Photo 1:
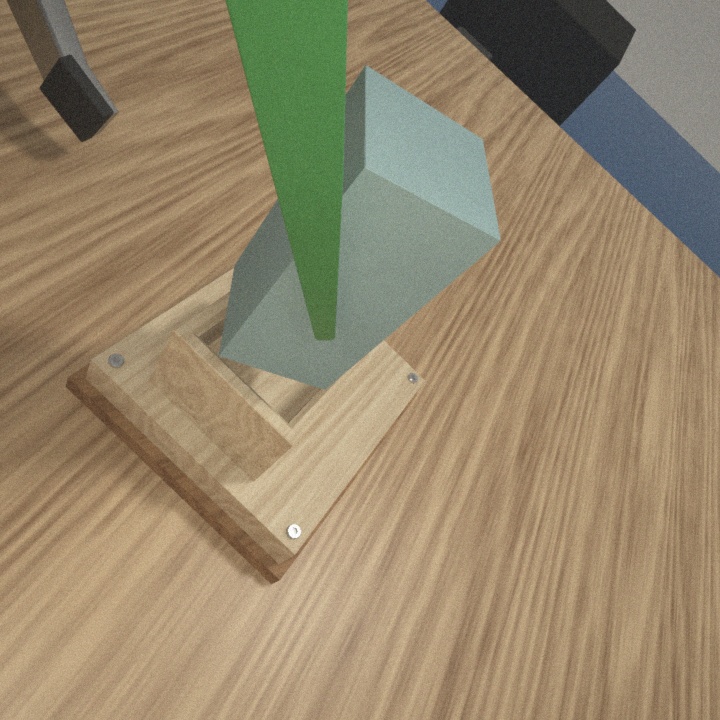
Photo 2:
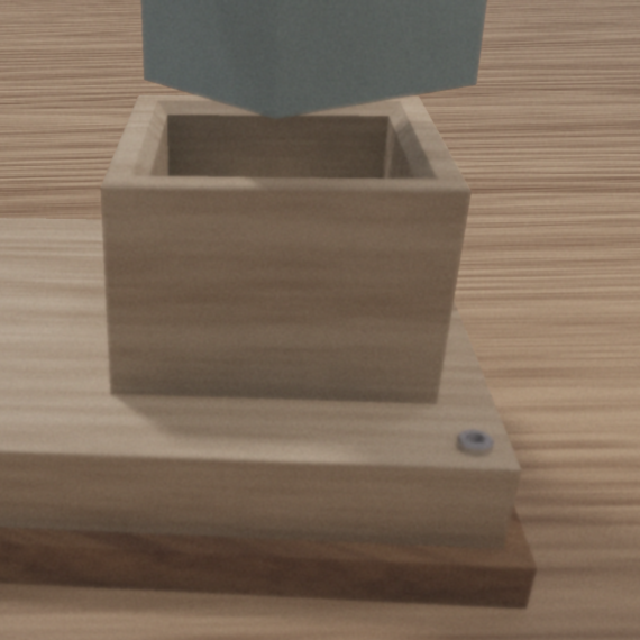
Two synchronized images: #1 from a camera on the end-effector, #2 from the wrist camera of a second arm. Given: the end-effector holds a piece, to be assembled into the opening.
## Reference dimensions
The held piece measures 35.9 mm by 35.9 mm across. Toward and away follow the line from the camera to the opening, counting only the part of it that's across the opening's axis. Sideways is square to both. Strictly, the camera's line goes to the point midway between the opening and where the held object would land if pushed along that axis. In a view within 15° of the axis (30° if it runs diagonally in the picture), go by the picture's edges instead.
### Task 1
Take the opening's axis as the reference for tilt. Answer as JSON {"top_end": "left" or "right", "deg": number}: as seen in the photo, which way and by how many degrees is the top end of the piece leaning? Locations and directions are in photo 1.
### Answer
{"top_end": "right", "deg": 3}
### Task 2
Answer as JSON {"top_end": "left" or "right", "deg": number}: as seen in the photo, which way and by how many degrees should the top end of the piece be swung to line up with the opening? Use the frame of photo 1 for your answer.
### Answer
{"top_end": "left", "deg": 3}
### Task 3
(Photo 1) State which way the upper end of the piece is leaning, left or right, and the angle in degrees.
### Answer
Right, 3 degrees
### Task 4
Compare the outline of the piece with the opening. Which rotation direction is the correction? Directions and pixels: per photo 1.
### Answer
Clockwise
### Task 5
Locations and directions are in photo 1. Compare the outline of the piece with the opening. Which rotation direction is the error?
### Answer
Counterclockwise
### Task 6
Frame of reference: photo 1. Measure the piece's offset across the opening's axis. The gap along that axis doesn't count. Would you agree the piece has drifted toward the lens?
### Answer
Yes
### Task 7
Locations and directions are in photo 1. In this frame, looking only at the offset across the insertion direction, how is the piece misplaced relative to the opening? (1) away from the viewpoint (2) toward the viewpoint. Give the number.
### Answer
2
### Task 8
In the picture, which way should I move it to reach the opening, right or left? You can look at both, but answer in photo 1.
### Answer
right
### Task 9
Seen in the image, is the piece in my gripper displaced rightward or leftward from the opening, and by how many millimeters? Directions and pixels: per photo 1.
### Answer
Leftward, 4.5 mm
